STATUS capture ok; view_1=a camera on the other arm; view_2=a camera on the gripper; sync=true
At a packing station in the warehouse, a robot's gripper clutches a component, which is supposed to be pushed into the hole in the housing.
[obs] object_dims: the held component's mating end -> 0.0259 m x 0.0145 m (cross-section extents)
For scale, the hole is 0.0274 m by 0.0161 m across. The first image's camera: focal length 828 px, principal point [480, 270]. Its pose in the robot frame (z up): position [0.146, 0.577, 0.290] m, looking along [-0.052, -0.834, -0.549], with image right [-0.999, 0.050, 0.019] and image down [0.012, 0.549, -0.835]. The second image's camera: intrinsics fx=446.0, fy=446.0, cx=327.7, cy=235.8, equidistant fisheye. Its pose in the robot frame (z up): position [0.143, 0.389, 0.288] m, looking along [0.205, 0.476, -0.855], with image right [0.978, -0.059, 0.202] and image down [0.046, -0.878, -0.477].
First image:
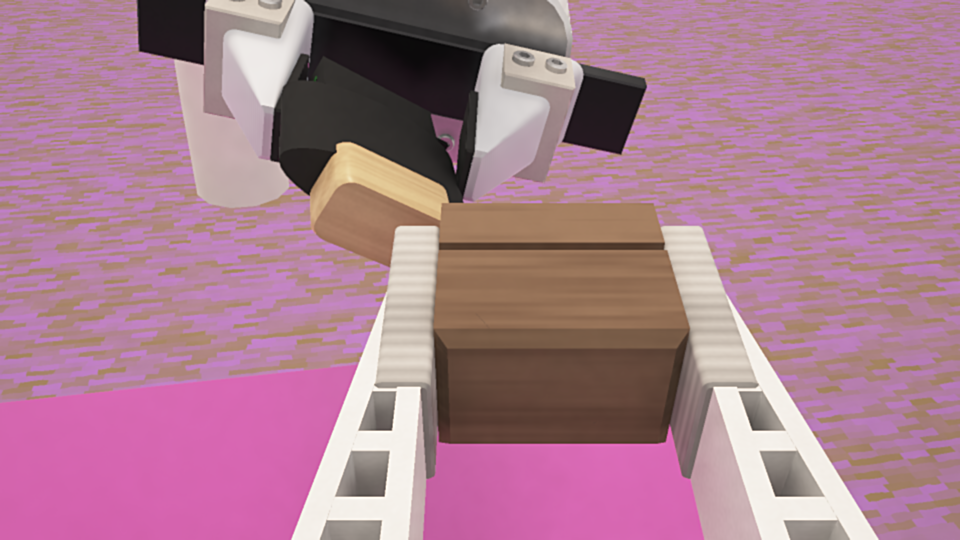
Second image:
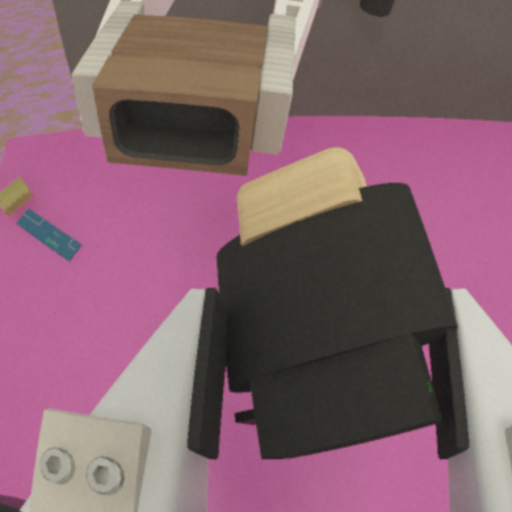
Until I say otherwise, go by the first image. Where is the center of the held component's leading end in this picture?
[384, 231]
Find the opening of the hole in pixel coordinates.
[543, 258]
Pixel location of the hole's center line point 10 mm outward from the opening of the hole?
[540, 225]
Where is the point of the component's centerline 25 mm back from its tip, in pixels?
[375, 163]
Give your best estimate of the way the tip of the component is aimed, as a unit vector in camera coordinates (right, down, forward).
[0.17, 0.61, -0.78]
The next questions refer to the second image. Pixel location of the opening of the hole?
[173, 133]
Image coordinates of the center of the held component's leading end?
[300, 184]
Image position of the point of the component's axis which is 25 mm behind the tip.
[321, 290]
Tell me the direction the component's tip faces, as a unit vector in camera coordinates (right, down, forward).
[-0.19, -0.84, 0.52]
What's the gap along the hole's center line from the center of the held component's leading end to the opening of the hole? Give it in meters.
0.0097 m
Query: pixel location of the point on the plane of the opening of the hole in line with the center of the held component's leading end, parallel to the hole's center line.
[300, 151]
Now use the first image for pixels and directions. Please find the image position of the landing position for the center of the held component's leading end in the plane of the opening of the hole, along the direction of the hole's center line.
[380, 263]
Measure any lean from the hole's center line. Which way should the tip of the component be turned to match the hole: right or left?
Left
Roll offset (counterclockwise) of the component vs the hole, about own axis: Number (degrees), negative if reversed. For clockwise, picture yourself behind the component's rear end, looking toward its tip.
34
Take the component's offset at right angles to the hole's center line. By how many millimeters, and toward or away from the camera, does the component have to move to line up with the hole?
2.2 mm toward the camera.
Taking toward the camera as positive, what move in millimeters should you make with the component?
2.2 mm
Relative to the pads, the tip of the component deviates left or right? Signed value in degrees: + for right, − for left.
11
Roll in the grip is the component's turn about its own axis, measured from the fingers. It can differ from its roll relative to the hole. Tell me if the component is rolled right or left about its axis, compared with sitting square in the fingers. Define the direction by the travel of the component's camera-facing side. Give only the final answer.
Right
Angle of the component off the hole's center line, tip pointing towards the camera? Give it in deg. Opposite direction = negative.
1
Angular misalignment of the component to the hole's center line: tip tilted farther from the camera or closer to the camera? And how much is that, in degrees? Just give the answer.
1 degree closer
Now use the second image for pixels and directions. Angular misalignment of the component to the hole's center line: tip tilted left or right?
Left
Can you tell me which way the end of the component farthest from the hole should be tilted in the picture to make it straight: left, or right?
Left
